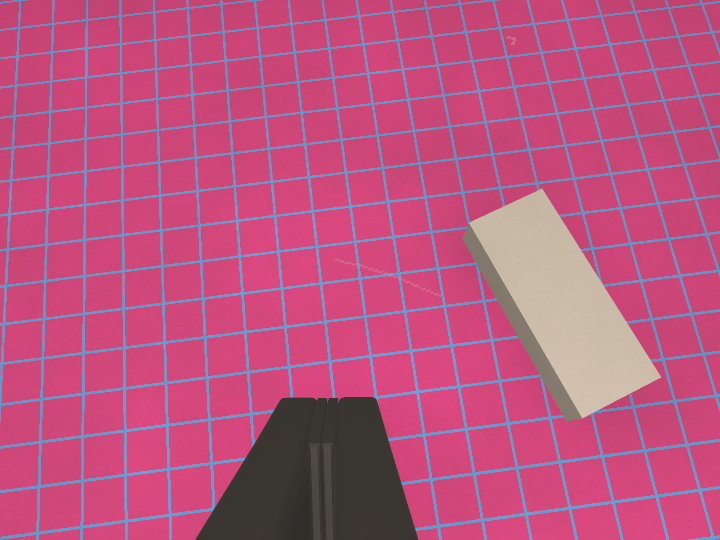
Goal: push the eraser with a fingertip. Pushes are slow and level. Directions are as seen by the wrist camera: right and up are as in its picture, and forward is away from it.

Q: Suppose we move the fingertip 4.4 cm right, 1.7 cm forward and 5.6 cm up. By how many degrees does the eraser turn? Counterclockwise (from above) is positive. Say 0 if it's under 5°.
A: -35
